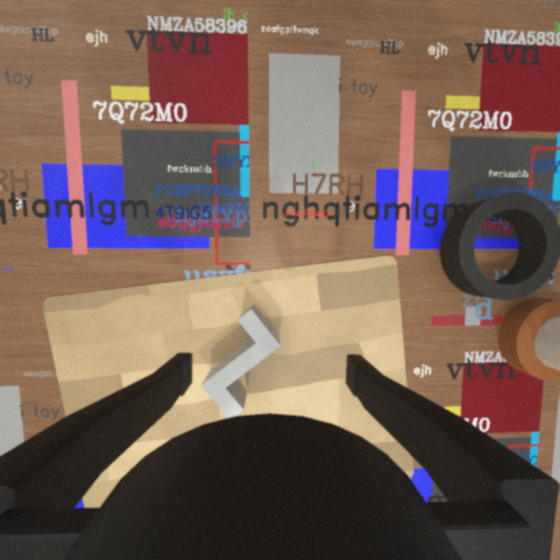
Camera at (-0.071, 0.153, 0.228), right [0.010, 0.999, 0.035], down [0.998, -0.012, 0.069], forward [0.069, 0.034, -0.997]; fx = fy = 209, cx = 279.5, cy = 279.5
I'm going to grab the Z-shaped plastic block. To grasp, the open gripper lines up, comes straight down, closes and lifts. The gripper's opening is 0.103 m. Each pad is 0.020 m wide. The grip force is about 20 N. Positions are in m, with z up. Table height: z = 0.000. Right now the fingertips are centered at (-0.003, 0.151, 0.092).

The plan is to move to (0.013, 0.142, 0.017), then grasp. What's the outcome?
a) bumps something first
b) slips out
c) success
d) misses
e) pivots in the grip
c
